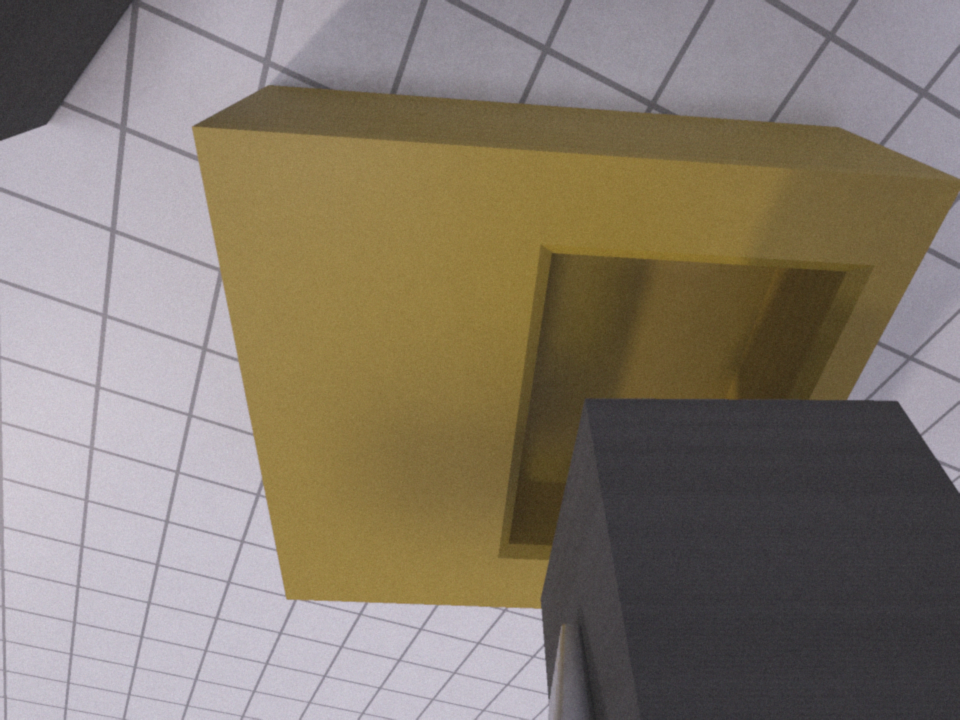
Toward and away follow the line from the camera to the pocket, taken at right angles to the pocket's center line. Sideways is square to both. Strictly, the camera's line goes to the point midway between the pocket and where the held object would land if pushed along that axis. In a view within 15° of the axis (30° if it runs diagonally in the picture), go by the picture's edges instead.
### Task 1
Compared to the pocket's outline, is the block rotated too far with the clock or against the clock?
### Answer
against
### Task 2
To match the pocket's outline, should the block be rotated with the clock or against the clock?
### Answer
with
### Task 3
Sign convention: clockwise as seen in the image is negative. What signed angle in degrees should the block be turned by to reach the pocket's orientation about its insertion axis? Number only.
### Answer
-3
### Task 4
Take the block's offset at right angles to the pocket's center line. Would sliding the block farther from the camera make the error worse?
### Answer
Yes
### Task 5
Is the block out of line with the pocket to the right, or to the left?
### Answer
left
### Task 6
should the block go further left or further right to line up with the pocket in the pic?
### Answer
further right
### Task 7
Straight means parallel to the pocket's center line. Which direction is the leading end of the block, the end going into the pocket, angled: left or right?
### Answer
right
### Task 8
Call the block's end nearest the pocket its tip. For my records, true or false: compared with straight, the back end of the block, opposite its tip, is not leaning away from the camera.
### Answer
False
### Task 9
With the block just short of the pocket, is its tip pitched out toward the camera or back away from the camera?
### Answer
Out toward the camera
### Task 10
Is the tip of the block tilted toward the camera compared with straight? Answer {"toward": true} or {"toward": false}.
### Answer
{"toward": true}
